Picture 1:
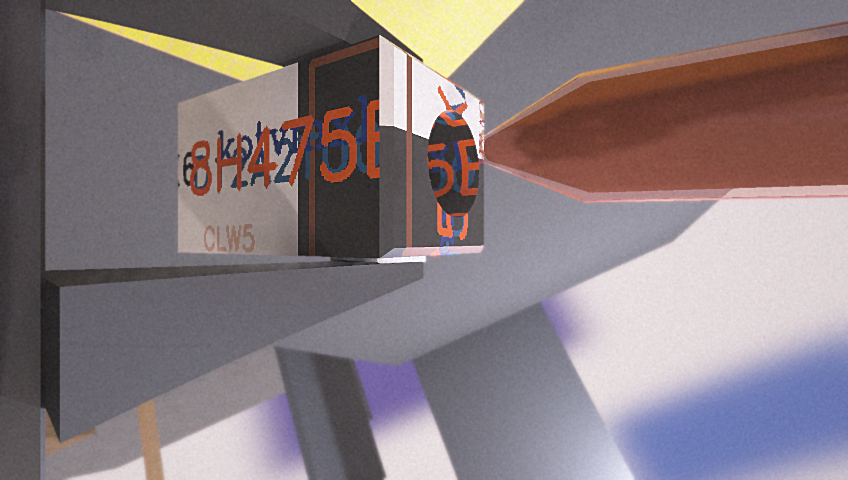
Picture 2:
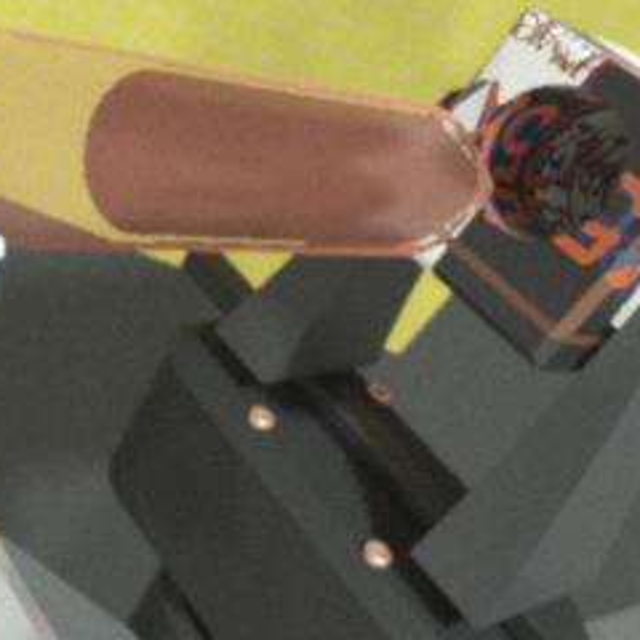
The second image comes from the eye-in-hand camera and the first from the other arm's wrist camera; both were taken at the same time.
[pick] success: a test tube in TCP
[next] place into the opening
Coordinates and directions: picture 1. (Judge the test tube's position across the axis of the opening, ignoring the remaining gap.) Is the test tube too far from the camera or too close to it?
Too close to the camera, by 6.3 mm.
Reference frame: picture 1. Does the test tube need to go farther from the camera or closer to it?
Farther from the camera, by 6.3 mm.
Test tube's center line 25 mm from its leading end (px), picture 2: [378, 176]
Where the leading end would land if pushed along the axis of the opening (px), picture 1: [440, 155]
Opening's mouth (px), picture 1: [456, 164]
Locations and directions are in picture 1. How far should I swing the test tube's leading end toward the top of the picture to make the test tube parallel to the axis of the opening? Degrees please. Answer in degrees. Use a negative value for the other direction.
-1
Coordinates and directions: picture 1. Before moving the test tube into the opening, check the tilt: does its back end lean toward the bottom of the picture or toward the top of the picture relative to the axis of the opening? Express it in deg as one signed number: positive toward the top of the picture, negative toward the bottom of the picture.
-1
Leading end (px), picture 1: [485, 149]
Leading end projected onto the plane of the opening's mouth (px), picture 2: [509, 194]
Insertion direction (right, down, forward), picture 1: [-0.84, 0.00, 0.54]
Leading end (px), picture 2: [475, 186]
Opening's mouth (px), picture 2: [543, 162]
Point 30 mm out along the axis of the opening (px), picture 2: [438, 131]
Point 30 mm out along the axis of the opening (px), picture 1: [603, 148]
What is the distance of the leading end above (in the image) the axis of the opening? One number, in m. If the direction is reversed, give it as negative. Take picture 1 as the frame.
0.0023
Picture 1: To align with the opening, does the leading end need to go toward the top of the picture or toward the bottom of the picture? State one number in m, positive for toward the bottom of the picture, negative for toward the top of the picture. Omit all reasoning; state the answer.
0.0023
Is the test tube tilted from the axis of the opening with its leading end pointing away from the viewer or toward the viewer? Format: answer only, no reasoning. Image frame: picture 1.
Away
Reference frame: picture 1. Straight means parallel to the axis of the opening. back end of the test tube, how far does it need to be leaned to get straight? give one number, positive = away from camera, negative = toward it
+4°
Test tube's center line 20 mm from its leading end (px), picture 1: [594, 138]
